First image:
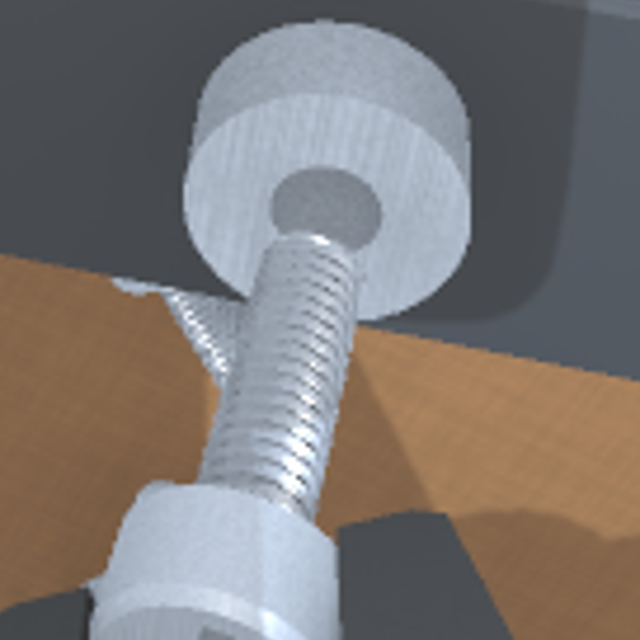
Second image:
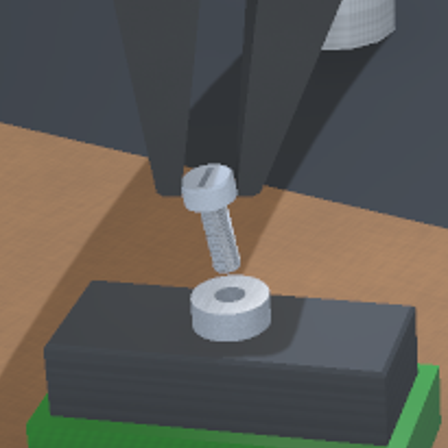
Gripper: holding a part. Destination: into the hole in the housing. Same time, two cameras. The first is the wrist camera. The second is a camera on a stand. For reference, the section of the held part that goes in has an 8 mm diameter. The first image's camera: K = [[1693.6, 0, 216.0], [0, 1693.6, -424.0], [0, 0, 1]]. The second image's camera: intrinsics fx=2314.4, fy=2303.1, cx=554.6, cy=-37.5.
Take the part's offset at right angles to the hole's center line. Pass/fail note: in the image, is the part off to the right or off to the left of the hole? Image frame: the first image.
Off to the left
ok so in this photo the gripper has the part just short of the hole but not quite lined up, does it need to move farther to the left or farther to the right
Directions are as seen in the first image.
farther to the right
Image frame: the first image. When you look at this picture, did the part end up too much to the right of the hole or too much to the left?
left
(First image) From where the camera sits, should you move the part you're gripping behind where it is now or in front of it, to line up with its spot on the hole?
Behind
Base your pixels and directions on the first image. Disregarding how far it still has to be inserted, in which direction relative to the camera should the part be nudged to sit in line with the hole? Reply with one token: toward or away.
away
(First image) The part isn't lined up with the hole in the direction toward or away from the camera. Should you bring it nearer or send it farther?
Farther
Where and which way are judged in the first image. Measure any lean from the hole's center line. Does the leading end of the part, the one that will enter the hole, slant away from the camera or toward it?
toward
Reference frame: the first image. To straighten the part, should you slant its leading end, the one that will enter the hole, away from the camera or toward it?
away
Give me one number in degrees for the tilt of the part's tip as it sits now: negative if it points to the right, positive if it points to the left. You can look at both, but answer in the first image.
-7°
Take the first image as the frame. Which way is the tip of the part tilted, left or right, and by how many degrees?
Right, 7 degrees
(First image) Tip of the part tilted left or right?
Right
